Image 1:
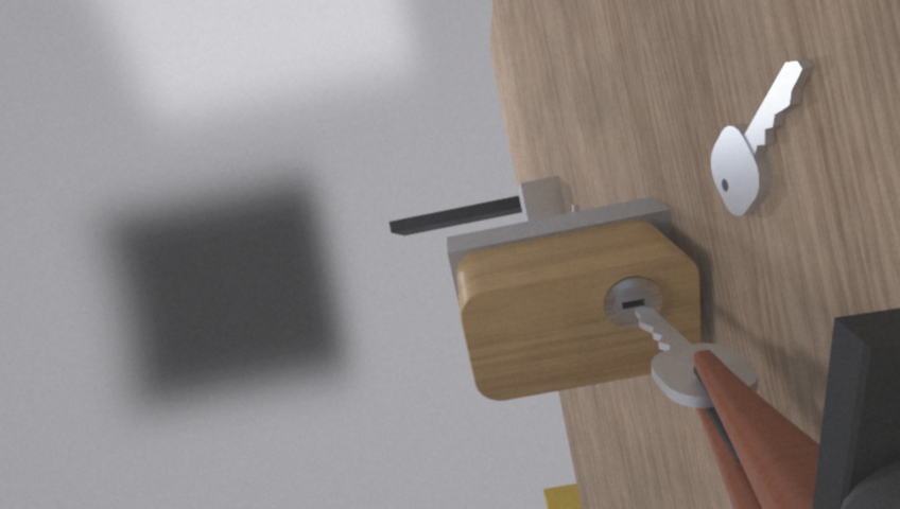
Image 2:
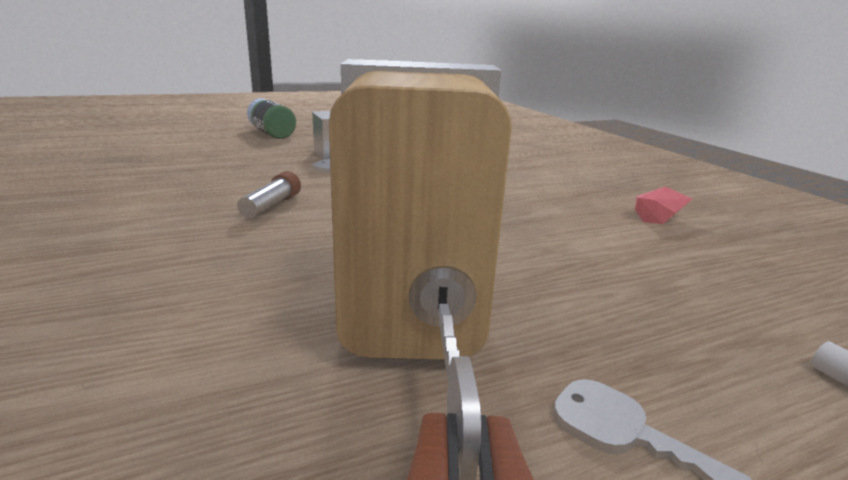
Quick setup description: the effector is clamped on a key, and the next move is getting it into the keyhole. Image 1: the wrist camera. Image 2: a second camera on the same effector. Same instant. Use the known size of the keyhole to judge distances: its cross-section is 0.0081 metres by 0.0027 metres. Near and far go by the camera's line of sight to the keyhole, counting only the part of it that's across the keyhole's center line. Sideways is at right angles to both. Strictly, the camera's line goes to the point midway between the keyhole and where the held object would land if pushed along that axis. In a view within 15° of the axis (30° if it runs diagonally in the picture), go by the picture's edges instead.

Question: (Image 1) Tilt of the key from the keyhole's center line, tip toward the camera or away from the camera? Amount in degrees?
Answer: away, 1°
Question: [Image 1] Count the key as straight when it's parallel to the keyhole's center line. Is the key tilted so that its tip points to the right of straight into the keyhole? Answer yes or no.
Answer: no
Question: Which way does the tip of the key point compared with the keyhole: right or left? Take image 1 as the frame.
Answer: Left
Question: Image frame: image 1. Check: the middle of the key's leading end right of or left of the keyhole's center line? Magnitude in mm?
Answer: 0.0 mm
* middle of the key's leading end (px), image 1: (638, 310)
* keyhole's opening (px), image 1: (633, 303)
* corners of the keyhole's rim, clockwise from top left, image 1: (621, 302), (644, 298), (644, 305), (622, 309)
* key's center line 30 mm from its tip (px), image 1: (681, 353)
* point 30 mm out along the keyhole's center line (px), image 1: (667, 350)
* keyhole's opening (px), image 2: (442, 298)
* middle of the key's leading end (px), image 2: (443, 307)
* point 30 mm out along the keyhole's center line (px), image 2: (448, 360)
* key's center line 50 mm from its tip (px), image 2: (467, 450)
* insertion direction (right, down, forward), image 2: [-0.01, -0.40, 0.92]
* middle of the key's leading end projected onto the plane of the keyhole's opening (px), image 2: (442, 298)
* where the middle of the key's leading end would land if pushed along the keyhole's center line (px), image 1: (633, 303)
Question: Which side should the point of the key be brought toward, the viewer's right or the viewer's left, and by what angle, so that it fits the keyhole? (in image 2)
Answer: The viewer's right, 3°
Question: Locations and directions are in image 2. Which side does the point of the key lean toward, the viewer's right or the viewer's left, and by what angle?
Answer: The viewer's left, 3°
